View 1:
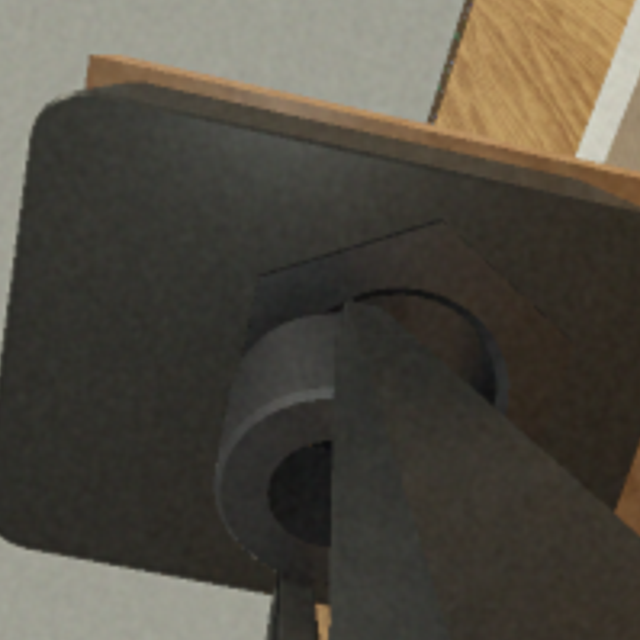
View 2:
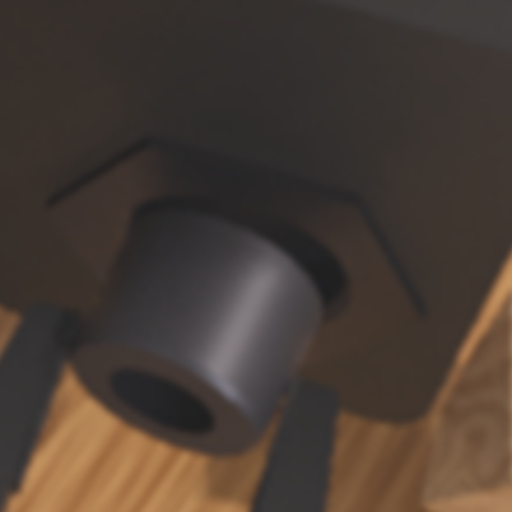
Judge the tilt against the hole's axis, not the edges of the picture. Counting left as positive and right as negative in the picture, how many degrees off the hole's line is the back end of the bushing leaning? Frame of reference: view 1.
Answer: 3°

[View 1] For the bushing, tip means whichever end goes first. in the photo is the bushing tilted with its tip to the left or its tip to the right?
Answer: right

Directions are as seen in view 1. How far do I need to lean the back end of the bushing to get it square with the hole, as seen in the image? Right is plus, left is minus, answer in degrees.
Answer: 3°

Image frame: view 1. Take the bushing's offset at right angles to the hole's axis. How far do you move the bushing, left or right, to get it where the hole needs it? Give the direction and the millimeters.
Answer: 10.2 mm right

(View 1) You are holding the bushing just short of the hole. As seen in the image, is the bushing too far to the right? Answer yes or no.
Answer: No

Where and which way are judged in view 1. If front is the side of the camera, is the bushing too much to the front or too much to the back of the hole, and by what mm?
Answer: Too much to the front, 4.5 mm.

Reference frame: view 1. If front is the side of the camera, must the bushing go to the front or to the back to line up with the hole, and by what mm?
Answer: To the back, 4.5 mm.

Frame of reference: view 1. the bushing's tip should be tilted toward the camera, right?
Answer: no

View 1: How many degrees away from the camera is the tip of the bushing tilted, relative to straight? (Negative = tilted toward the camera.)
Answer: -7°
